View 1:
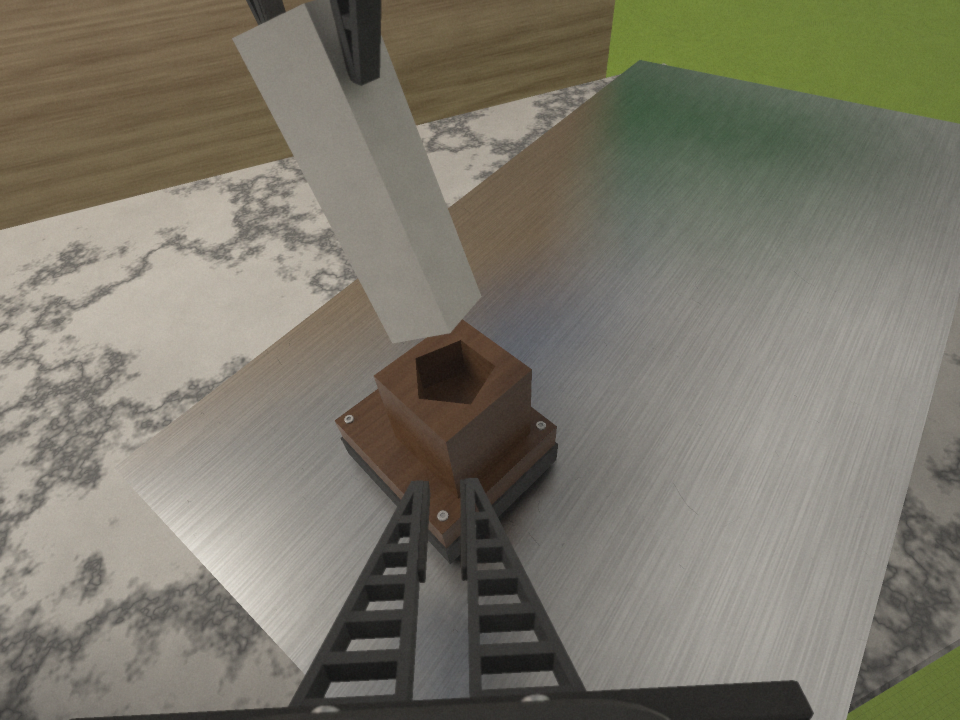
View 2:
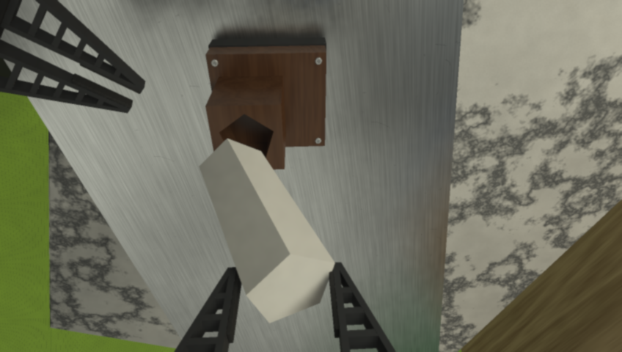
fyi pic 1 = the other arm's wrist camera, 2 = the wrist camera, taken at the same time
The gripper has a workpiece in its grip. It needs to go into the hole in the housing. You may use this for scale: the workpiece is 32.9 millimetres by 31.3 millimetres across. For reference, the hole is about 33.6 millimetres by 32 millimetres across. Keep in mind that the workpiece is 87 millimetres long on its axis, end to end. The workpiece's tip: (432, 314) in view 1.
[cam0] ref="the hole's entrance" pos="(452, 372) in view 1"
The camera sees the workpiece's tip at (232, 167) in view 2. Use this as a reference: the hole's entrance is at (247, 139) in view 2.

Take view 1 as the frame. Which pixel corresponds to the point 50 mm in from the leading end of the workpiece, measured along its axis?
(365, 166)
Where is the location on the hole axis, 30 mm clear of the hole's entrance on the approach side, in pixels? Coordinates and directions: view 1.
(443, 320)
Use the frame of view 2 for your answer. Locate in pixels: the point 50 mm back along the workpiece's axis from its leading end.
(261, 224)
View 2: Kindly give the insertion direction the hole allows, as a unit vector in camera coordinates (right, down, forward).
[-0.04, -0.57, 0.82]
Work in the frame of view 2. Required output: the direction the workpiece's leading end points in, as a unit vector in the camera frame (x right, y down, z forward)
[-0.41, -0.51, 0.76]
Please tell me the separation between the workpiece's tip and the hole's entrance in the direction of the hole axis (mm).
40 mm
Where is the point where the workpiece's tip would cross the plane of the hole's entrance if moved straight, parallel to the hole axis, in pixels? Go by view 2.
(241, 131)
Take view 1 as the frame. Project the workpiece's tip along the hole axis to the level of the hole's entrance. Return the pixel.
(446, 385)
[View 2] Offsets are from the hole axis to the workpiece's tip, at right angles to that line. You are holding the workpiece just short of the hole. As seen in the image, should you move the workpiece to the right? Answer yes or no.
Yes
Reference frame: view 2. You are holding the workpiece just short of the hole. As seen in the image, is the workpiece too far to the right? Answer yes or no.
No
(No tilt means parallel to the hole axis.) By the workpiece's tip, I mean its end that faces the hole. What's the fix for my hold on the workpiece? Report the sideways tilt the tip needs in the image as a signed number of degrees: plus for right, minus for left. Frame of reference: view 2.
21°
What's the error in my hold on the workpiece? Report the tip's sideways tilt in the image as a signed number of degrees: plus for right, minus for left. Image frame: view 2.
-21°
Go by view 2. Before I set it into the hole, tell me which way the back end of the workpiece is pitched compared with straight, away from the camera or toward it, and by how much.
Toward the camera by 8°
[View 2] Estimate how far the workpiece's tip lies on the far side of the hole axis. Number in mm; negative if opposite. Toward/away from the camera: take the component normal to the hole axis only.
-5
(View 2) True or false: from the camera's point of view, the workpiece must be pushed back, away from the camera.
True
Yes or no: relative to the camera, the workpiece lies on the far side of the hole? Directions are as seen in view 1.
No
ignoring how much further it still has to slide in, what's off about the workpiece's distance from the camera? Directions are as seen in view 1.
it's too close
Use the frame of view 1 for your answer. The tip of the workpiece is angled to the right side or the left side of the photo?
It is angled to the right side.
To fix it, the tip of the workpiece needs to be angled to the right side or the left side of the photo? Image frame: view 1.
It needs to be angled to the left side.
